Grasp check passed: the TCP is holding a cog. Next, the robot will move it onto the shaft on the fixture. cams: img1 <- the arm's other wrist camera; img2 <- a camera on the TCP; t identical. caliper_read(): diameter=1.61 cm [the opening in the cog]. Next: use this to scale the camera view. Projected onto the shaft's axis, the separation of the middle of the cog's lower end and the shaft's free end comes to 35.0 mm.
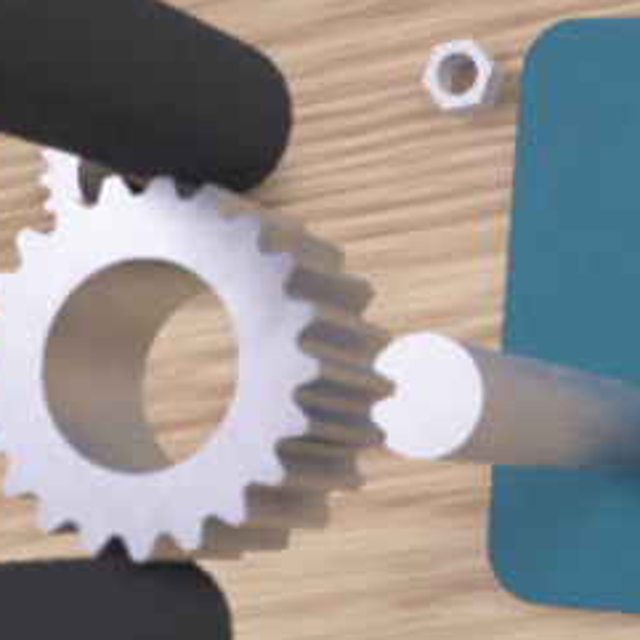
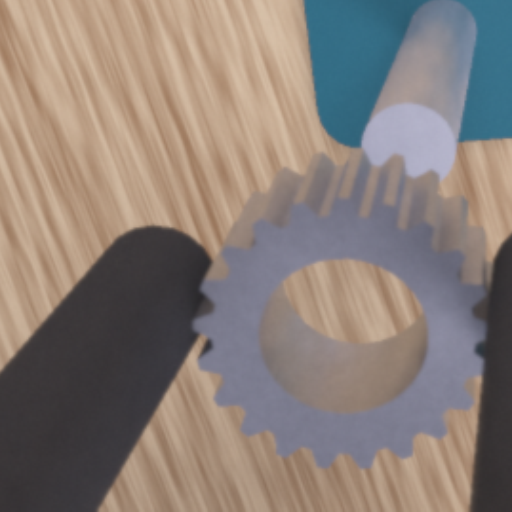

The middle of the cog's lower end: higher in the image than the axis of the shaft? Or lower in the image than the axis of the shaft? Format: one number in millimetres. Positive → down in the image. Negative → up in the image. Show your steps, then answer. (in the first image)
Leading end at [232, 384], shaft at [423, 396]
Gap along the axis ≈ 35.0 mm
Pushed straight on, it lands at [427, 412]
Its miss has a component of 15.2 px down in the image
Scale that way ≈ 9.69 px/mm
Offset = 15.2 / 9.69 = 1.6 mm
Final answer: 1.6
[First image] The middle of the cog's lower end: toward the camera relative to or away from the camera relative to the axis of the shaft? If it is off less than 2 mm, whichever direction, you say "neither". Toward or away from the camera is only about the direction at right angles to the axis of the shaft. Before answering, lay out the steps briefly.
The first image: leading end at [232, 384], shaft at [423, 396]
The second image: leading end at [358, 274], shaft at [408, 148]
Let g be the gap along the axis, d the offset away from the first image's camera, and s the offset downward in the first image
s ≈ 1.6 mm
In the first image it looks 14.8 mm out along the axis: 0.44 g + 0.9 d - 0.01 s = 14.8
In the second image it looks 14.0 mm out along the axis: 0.37 g - 0.89 d + 0.27 s = 14.0
Solving: g = 35.1 mm, d = -0.7 mm
Final answer: neither
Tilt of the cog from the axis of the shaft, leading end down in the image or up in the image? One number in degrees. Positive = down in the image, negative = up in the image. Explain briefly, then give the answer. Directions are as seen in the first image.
Leading end at [232, 384]
10 mm back along its center line: [157, 369]
If it were straight, that would be at [155, 373]
The difference has a component of 4.8 px up in the image
At about 13.46 px/mm, that's 4.8 / 13.46 = 0.4 mm
Its tail end leans asin(0.4 / 10) = 2° that way, so its leading end points down in the image
Final answer: 2
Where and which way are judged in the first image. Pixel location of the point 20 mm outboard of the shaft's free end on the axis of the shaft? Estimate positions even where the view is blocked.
[323, 379]
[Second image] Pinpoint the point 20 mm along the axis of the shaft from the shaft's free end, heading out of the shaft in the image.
[390, 209]
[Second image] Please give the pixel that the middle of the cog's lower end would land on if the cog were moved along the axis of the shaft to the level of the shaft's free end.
[397, 153]
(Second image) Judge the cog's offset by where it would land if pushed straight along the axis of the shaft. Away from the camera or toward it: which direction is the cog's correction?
Toward the camera.
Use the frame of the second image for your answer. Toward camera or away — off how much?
1.1 mm away from the camera.
